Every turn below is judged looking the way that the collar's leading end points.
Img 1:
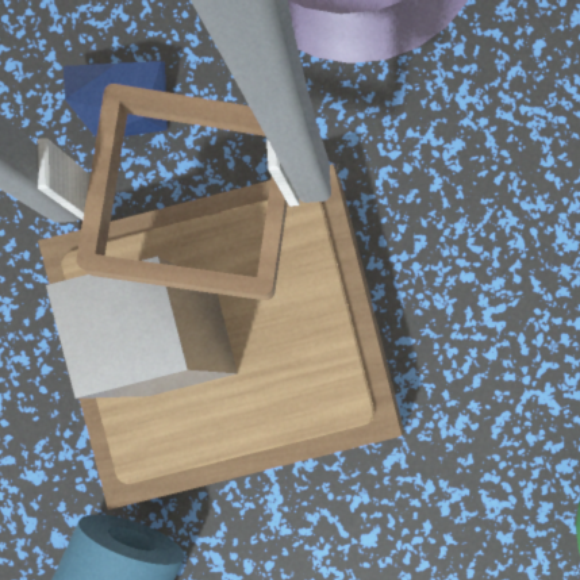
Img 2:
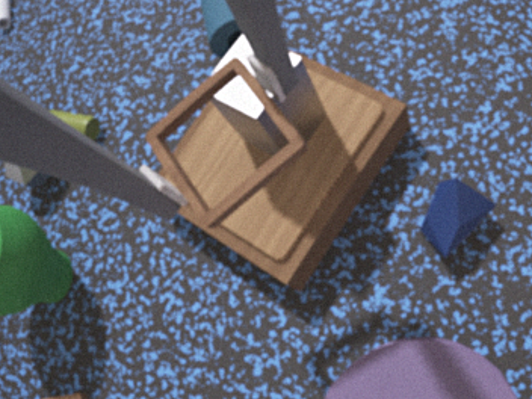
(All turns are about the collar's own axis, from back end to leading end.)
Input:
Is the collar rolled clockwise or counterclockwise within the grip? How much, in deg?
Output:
11.1° clockwise
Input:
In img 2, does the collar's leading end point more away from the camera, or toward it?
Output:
away
